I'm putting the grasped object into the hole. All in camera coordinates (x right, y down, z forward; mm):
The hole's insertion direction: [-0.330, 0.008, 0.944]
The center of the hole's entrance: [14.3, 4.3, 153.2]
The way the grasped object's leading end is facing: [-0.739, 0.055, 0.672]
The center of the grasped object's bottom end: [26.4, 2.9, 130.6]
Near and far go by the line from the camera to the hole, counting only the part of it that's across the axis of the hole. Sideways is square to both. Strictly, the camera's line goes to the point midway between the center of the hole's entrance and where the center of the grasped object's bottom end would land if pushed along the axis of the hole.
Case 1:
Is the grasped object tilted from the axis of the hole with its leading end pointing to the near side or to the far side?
Near side
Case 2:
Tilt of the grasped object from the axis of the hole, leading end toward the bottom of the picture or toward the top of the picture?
Down
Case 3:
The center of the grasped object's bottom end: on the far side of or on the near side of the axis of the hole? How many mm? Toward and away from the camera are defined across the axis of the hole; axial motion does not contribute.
Far side, 3.9 mm
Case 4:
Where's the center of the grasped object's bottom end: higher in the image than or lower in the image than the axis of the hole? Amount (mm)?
Higher, 1.4 mm
